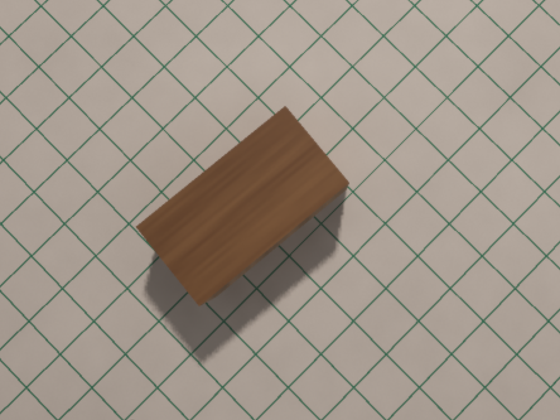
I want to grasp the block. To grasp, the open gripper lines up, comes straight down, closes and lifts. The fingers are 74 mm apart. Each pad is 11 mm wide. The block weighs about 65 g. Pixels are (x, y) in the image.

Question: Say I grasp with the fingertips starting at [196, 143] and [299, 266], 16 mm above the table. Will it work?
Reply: Yes.
